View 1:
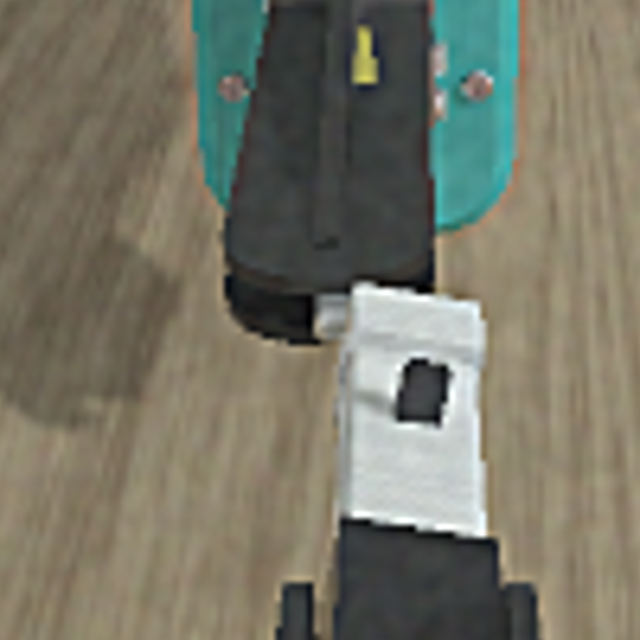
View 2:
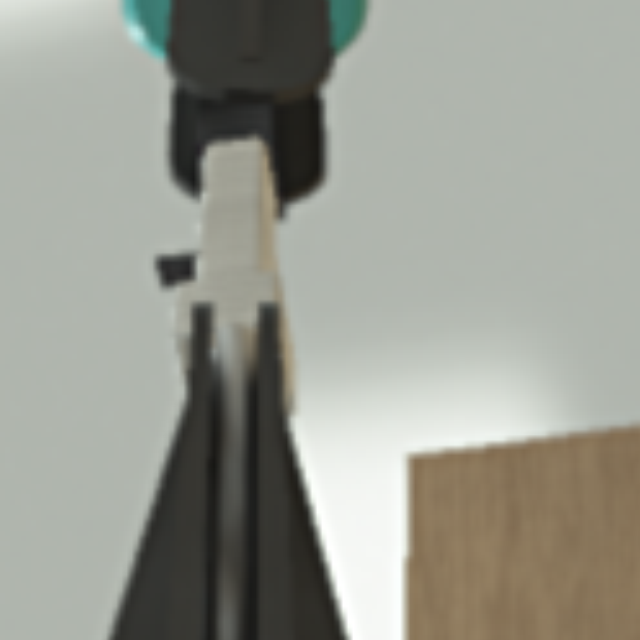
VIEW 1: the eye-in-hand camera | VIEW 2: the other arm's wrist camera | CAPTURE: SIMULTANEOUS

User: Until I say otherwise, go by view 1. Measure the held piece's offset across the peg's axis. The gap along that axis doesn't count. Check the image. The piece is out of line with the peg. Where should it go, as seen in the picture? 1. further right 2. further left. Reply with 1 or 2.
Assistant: 2
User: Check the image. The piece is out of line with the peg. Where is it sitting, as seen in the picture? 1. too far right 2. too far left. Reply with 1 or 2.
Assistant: 1
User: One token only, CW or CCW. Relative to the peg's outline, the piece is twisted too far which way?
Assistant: CW
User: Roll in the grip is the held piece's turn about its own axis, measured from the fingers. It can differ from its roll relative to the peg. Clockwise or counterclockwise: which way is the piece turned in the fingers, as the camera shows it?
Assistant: clockwise
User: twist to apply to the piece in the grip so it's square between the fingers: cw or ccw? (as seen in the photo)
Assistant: ccw
